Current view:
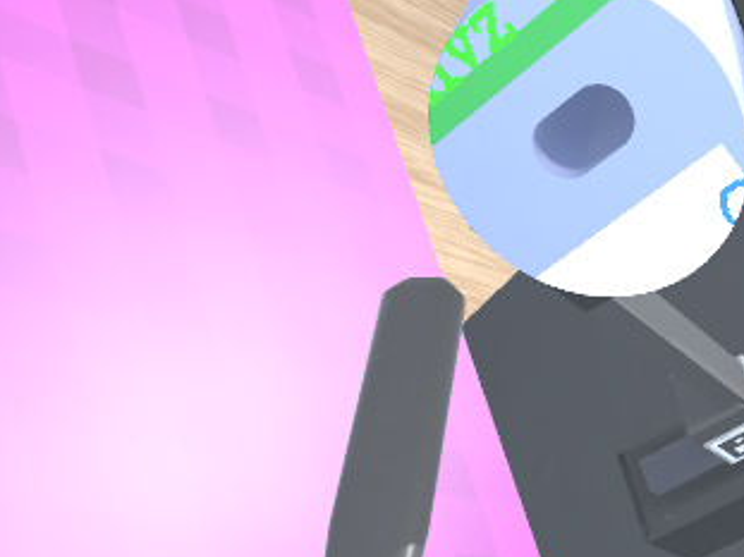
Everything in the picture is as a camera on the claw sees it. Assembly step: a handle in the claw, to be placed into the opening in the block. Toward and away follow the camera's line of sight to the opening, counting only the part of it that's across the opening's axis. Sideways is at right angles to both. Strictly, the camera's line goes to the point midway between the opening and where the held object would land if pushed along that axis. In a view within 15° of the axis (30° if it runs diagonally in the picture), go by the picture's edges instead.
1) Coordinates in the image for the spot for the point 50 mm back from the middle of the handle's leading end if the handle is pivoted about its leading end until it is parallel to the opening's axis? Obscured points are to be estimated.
(342, 489)

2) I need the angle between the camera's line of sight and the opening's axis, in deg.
25 degrees

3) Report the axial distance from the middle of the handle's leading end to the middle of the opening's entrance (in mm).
7.5 mm

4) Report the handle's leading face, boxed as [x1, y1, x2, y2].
[401, 277, 451, 295]

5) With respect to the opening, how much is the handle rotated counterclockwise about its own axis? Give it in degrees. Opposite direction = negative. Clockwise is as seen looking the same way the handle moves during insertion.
-35

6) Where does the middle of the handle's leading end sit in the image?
(426, 286)

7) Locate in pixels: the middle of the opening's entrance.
(583, 132)

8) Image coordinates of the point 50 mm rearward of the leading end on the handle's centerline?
(381, 517)

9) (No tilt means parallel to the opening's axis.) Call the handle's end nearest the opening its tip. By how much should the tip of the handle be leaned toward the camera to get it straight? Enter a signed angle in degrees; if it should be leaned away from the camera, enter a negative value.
-3°

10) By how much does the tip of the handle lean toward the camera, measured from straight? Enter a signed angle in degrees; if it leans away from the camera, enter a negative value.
3°

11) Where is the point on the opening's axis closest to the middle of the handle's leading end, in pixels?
(576, 155)

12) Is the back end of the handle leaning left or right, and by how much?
Right, 6°

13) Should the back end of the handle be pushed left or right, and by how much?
Left, 6°

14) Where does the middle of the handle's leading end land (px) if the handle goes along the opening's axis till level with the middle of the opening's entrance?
(436, 261)

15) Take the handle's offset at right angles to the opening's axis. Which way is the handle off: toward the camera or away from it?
Away from the camera, 29.7 mm.

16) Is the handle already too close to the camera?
No

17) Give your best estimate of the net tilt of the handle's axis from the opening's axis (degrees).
7 degrees
